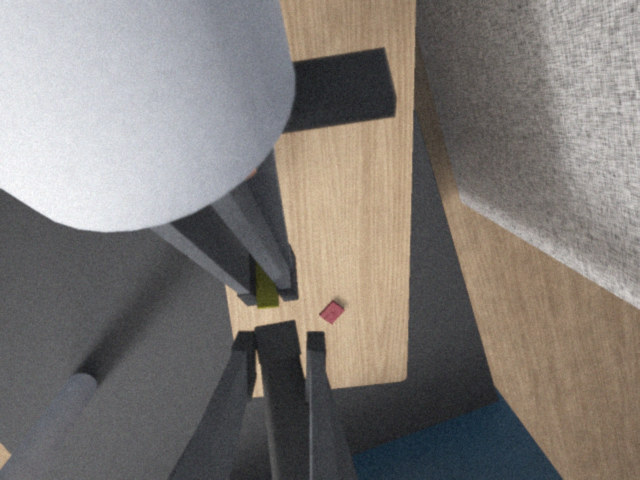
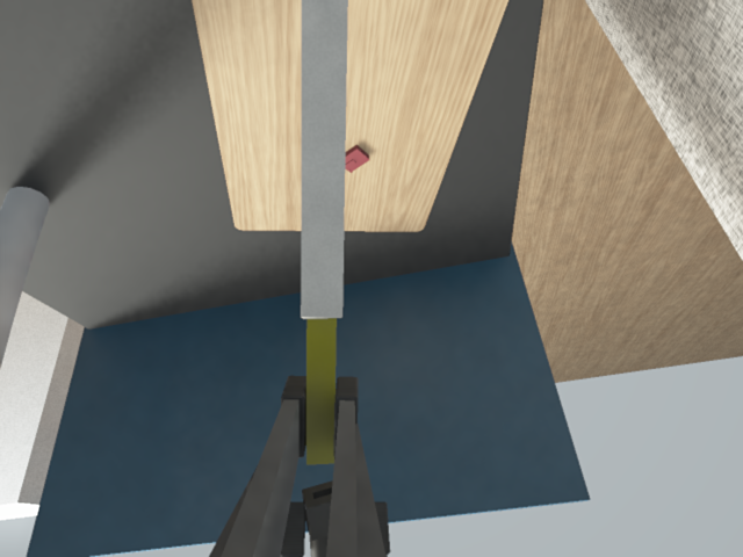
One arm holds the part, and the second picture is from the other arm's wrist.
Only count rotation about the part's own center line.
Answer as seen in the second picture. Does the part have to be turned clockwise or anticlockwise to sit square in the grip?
Clockwise

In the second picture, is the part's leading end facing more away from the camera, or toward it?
Toward

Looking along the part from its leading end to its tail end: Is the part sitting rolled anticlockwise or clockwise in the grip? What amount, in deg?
Anticlockwise, 9.2°
